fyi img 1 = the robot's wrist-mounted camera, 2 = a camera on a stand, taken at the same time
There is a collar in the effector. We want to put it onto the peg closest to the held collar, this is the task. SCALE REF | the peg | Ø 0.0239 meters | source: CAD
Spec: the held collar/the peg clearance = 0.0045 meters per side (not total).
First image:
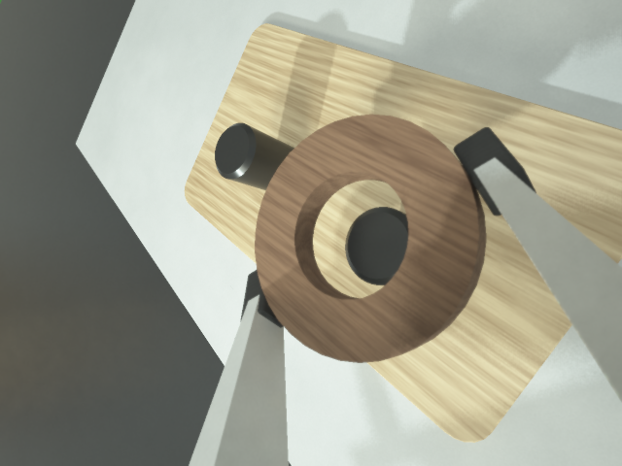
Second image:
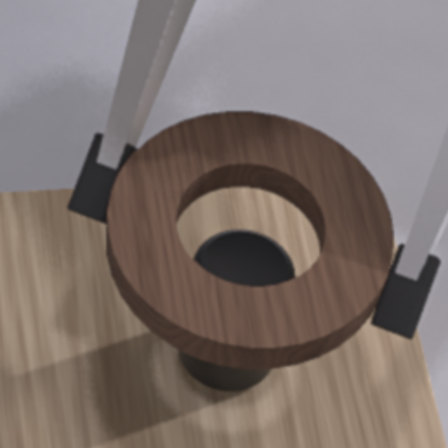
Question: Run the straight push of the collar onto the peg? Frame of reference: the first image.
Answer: Yes. It's lined up and straight, so push it straight on.
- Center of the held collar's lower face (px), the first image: [362, 238]
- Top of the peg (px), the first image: [377, 245]
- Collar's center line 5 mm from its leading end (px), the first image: [354, 236]
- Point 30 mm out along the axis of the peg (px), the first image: [322, 234]
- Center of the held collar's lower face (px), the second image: [246, 247]
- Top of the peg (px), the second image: [244, 267]
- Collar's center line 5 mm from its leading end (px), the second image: [248, 234]
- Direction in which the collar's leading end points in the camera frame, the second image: [-0.04, 0.63, 0.78]
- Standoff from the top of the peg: 10 mm
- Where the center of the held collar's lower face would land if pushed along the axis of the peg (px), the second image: [241, 270]
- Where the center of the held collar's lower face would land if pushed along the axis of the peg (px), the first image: [376, 241]
